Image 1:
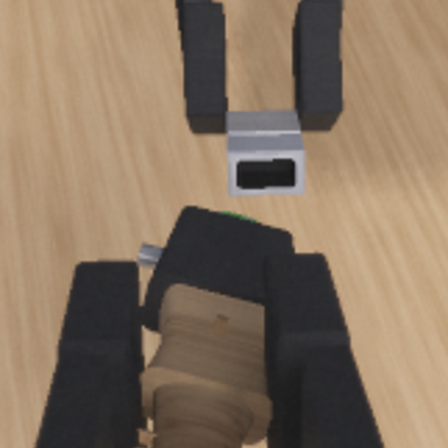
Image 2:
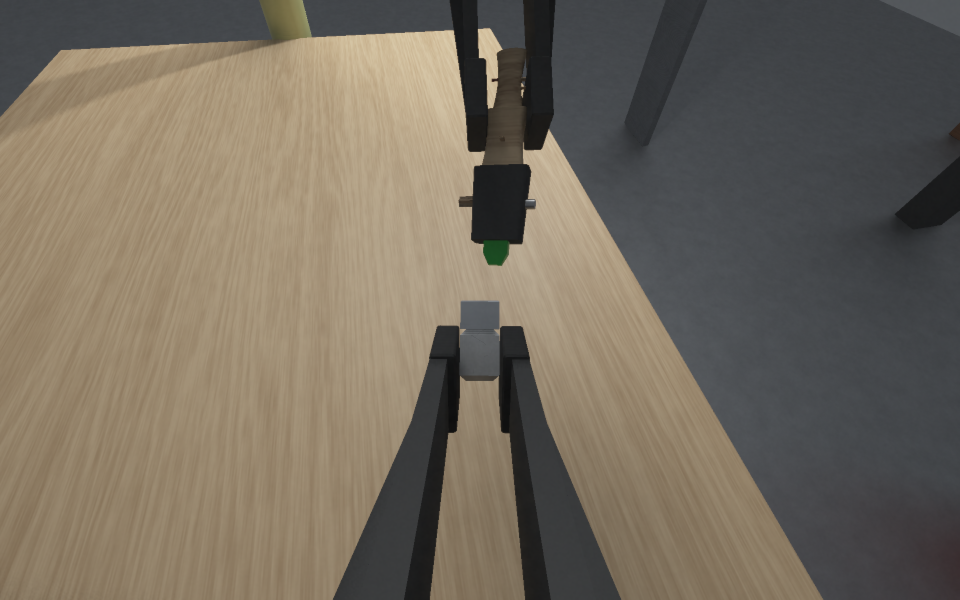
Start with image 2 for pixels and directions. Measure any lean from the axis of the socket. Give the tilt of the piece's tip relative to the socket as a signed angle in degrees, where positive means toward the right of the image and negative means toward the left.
-4°
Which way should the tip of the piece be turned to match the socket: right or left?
Right
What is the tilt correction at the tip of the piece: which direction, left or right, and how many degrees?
Right, 4°
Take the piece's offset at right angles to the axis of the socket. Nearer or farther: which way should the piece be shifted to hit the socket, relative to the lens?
Nearer
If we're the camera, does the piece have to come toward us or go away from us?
toward us
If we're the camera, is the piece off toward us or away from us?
away from us
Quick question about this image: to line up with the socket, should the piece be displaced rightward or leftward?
It should be displaced leftward.
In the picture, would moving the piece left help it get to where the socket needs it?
Yes
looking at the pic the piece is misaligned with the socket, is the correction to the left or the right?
to the left
